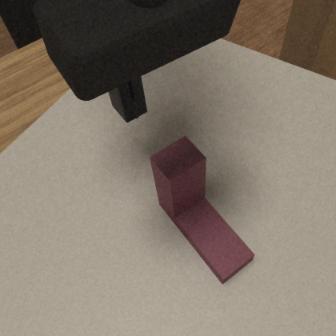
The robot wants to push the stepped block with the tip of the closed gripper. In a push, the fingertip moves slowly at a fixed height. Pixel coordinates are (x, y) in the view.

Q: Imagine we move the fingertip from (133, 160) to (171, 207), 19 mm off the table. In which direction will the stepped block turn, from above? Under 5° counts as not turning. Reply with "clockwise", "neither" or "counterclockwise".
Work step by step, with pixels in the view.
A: In the view, it goes mostly down.
The center of mass is at (191, 202).
The push's line passes left of the center of mass.
Pushing down, left of the center of mass, turns it counterclockwise.
Answer: counterclockwise
